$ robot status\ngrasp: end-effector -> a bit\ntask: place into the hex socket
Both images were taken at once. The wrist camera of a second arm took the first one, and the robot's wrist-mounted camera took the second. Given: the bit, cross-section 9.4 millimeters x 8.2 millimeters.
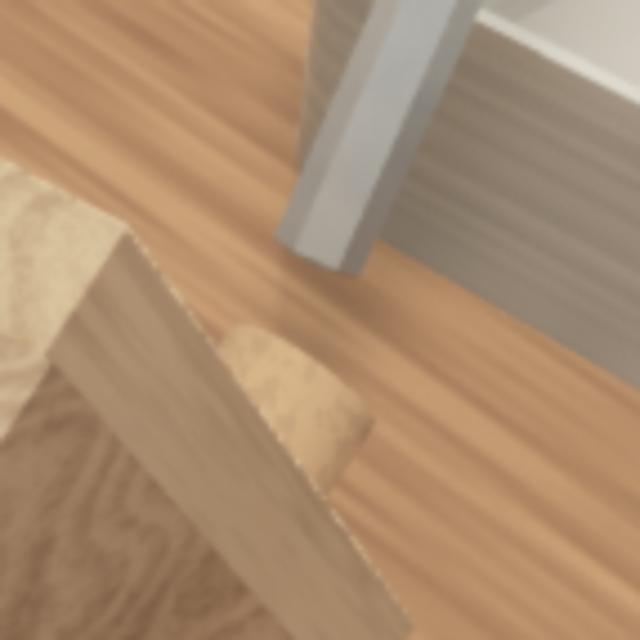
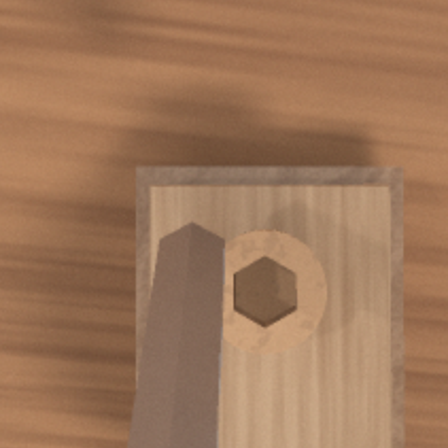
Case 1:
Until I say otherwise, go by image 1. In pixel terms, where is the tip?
(314, 262)
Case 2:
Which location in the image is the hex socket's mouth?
(303, 376)
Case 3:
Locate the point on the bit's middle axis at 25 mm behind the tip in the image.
(427, 5)
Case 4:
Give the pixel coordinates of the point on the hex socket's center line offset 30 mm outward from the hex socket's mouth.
(483, 105)
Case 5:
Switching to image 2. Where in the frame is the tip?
(192, 254)
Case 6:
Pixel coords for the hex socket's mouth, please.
(265, 291)
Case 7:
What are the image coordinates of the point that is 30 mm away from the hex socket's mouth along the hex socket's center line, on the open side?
(265, 305)
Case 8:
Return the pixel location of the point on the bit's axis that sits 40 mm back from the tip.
(177, 416)
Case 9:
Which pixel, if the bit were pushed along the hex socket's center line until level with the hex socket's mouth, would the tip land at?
(197, 252)
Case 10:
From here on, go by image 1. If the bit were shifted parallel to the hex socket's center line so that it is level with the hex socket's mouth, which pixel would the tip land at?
(248, 361)
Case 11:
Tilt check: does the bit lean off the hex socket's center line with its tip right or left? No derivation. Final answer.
Right
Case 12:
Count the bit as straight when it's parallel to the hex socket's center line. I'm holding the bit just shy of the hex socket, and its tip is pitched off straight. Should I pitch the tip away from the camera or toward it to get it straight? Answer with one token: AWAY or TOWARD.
TOWARD
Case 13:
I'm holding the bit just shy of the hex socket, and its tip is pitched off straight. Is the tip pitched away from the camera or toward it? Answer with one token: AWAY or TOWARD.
AWAY
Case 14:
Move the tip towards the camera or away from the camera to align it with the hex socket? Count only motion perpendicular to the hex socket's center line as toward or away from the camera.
Towards
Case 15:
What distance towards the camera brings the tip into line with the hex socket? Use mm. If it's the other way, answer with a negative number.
9.1
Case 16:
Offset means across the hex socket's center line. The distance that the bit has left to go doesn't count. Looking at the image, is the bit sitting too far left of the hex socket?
Yes
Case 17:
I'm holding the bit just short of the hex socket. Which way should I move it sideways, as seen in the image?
Right.
